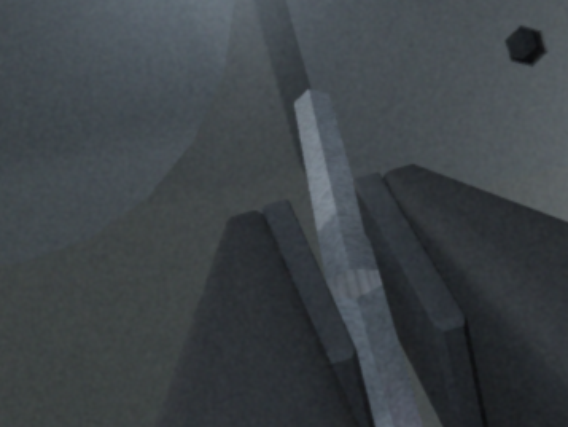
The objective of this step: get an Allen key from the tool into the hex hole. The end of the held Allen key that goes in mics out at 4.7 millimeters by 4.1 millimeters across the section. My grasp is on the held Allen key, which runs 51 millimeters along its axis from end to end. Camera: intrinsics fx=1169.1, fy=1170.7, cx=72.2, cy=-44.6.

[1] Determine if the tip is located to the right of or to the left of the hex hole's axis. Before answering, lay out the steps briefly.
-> Tip at [314, 107], hex hole at [526, 46]
Gap along the axis ≈ 34.8 mm
Pushed straight in, it lands at [303, 67]
Its miss has a component of 222.7 px to the left
Scale that way ≈ 7.24 px/mm
Offset = 222.7 / 7.24 = 30.8 mm
Final answer: Left
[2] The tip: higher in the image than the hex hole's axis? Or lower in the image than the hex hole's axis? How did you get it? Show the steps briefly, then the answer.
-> Tip at [314, 107], hex hole at [526, 46]
Gap along the axis ≈ 34.8 mm
Pushed straight in, it lands at [303, 67]
Its miss has a component of 25.6 px toward the bottom of the picture
Scale that way ≈ 6.98 px/mm
Offset = 25.6 / 6.98 = 3.7 mm
Final answer: Lower
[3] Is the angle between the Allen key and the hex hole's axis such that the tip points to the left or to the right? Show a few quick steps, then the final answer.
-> Tip at [314, 107]
50 mm back along its center line: [363, 321]
If it were straight, that would be at [344, 220]
The difference has a component of 21.0 px to the right
At about 13.93 px/mm, that's 21.0 / 13.93 = 1.5 mm
Its tail end leans asin(1.5 / 50) = 2° that way, so its tip points to the left
Final answer: Left
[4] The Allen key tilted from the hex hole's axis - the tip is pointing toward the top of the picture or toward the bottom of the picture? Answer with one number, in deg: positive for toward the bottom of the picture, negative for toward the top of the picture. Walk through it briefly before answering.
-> Tip at [314, 107]
50 mm back along its center line: [363, 321]
If it were straight, that would be at [344, 220]
The difference has a component of 102.6 px toward the bottom of the picture
At about 13.44 px/mm, that's 102.6 / 13.44 = 7.6 mm
Its tail end leans asin(7.6 / 50) = 9° that way, so its tip points toward the top of the picture
Final answer: -9
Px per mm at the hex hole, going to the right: 7.5
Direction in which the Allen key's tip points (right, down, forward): [0.13, -0.19, 0.97]
